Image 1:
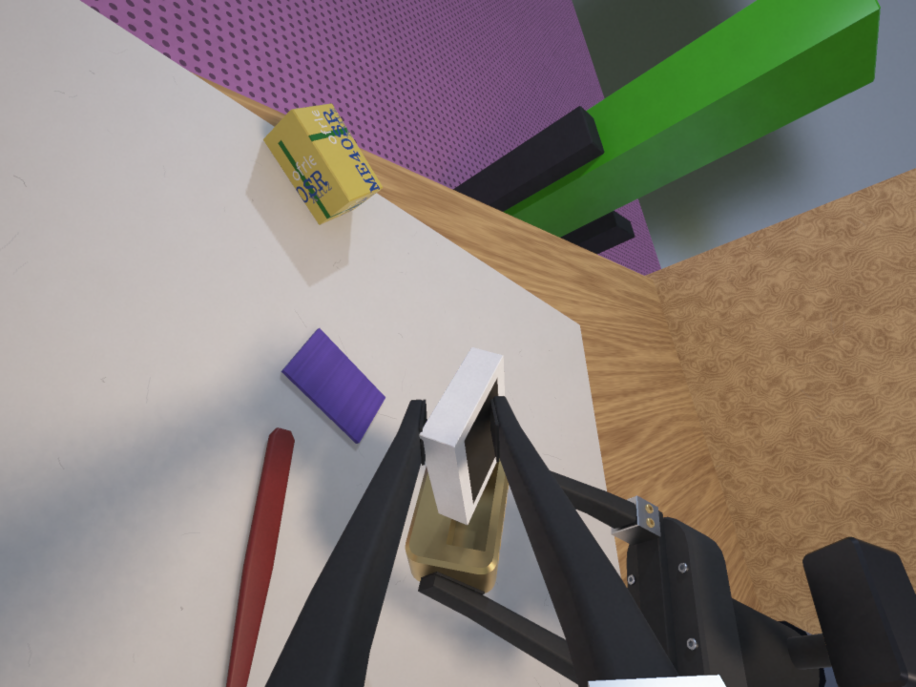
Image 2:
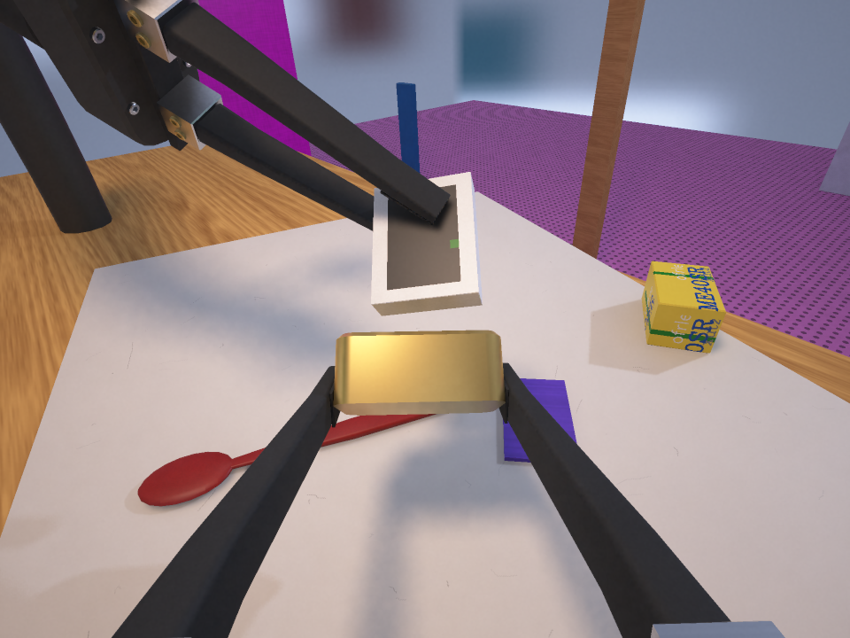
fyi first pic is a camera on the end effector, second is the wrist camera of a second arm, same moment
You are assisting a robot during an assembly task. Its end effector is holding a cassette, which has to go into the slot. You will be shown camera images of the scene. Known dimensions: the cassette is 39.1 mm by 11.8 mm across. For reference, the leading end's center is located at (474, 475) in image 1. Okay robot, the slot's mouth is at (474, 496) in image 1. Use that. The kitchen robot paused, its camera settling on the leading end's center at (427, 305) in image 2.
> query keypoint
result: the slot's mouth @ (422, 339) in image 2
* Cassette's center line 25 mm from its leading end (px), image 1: (469, 439)
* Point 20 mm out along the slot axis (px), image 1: (474, 471)
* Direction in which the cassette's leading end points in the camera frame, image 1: [0.09, 0.70, 0.70]
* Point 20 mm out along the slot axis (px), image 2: (420, 287)
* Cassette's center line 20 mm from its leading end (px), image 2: (426, 256)
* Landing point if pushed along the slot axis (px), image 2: (428, 340)
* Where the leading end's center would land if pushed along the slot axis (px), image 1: (474, 491)
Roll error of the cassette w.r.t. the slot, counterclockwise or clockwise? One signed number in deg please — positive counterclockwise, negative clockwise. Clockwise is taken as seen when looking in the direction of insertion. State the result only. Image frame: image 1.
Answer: -14
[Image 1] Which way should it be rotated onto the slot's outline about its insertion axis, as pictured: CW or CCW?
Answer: CCW
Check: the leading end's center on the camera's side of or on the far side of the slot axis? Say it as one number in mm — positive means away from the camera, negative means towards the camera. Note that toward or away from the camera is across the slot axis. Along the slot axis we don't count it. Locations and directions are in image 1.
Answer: 2.2
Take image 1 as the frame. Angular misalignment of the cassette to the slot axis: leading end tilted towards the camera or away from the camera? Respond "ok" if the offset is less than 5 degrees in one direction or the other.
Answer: ok
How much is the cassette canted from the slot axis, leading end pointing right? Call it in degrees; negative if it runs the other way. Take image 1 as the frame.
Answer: 4
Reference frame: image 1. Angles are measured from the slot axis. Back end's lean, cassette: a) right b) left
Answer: b
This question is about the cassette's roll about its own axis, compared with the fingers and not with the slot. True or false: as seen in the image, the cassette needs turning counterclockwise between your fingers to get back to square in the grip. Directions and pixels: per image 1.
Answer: True
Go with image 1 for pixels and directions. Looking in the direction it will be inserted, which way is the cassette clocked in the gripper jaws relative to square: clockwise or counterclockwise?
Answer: Clockwise
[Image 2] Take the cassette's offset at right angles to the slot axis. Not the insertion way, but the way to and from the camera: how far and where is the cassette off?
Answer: 0.6 mm too far from the camera
